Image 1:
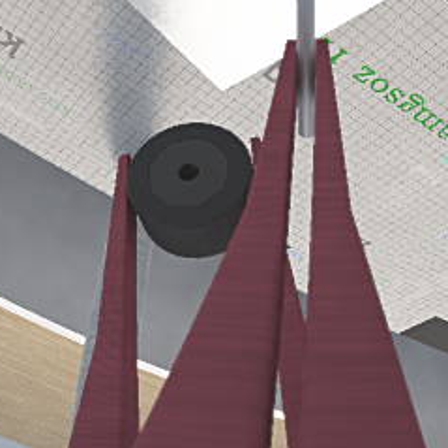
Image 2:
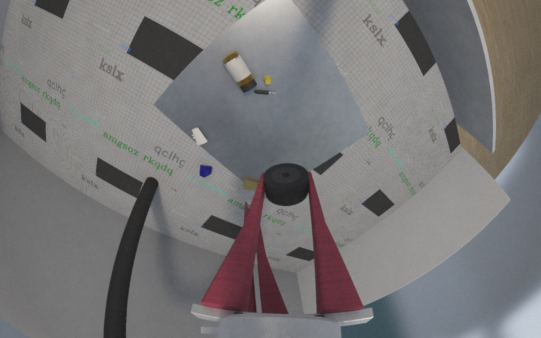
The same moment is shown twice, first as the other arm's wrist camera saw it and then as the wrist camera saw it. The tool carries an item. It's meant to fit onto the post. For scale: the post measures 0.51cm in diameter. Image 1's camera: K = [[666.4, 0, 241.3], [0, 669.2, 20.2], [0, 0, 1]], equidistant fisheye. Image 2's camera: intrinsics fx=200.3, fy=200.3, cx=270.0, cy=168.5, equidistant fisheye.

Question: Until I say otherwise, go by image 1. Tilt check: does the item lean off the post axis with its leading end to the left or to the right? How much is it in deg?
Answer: Left, 4.9 degrees
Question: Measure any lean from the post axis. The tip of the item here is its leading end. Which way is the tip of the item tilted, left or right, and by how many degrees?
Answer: Left, 4.9 degrees
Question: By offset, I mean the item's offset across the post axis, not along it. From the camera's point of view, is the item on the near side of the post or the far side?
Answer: The far side.
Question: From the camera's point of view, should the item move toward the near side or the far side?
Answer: Toward the near side.
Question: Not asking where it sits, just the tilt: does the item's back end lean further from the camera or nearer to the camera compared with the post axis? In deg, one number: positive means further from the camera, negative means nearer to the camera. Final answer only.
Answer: 16.5
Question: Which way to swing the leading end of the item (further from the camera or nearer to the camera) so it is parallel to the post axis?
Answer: Further
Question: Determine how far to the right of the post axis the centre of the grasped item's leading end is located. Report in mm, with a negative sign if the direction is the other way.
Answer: -35
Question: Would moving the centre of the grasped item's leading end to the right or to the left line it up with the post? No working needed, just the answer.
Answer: Right
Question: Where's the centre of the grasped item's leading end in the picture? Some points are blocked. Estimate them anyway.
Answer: [188, 171]
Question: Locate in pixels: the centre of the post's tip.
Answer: [306, 135]
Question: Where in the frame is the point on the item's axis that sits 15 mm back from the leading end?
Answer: [197, 198]
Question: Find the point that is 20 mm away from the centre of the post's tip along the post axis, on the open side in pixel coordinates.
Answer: [306, 188]
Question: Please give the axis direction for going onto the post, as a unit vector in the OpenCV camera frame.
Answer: [-0.05, -0.89, -0.45]
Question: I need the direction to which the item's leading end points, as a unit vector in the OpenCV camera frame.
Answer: [-0.13, -0.72, -0.68]
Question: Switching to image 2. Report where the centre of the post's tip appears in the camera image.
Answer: [249, 201]
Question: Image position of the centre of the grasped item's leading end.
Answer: [286, 192]
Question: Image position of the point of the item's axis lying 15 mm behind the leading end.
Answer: [286, 178]
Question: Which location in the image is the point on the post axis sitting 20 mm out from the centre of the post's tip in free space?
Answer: [247, 189]
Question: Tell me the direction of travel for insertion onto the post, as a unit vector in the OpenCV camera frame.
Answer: [0.02, 0.66, 0.75]
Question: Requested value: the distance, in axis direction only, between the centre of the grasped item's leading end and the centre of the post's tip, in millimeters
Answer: 13 mm
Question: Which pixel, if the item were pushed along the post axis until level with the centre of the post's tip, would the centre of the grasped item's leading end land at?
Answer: [286, 199]
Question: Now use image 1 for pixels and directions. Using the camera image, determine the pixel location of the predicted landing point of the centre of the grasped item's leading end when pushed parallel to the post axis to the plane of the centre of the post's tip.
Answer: [183, 137]
